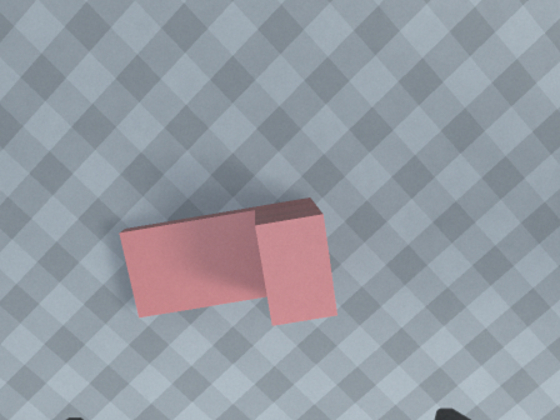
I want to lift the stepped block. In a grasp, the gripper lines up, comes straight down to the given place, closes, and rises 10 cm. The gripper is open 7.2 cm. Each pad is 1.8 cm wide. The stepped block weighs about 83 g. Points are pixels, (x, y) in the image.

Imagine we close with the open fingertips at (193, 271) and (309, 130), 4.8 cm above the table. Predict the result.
A finger catches its edge, and pushes it aside.
